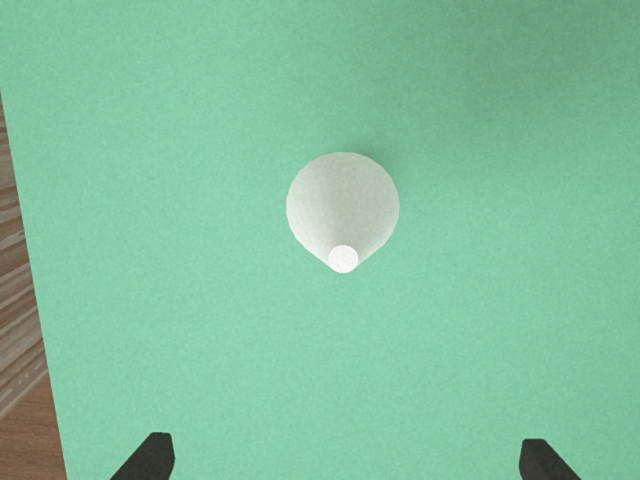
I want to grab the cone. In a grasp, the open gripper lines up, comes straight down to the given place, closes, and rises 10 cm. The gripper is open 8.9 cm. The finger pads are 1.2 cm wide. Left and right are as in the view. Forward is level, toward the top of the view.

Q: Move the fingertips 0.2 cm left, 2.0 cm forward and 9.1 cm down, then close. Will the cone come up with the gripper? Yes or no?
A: Yes
